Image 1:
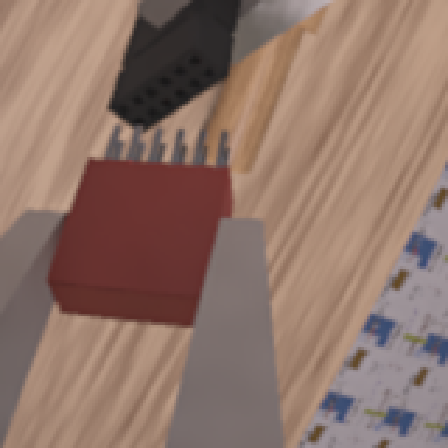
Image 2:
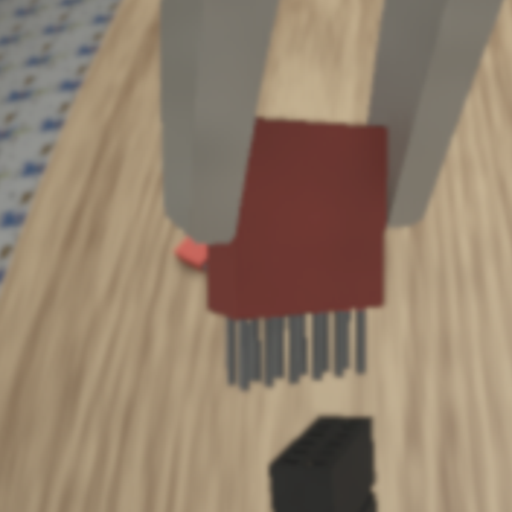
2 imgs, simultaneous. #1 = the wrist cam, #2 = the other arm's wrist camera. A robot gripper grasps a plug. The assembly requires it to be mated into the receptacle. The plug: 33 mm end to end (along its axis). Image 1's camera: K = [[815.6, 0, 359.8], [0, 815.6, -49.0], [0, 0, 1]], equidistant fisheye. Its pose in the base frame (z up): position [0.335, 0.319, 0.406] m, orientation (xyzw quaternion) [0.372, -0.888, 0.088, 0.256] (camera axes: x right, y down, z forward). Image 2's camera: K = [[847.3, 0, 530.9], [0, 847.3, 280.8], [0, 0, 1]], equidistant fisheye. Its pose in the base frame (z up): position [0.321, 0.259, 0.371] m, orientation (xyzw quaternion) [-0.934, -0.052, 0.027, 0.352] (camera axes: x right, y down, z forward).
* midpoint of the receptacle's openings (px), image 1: (165, 93)
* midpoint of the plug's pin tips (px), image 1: (172, 137)
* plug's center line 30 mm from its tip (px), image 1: (133, 291)
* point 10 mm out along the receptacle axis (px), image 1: (155, 135)
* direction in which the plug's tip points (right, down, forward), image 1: [0.01, -0.53, 0.85]
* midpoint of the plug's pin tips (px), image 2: (298, 379)
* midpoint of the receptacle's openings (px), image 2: (324, 439)
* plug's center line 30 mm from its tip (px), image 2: (300, 144)
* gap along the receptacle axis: 7.9 mm
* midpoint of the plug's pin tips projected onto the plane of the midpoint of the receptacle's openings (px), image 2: (301, 437)
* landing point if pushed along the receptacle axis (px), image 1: (179, 104)
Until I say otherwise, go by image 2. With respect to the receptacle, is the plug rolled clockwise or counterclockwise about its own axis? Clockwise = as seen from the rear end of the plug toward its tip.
clockwise
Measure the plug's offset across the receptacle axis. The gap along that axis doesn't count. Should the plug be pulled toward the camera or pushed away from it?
pulled
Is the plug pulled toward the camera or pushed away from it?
pushed
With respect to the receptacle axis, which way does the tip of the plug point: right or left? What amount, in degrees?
left, 2°
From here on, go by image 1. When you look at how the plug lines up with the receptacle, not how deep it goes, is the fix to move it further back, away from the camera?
No
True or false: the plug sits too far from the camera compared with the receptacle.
True
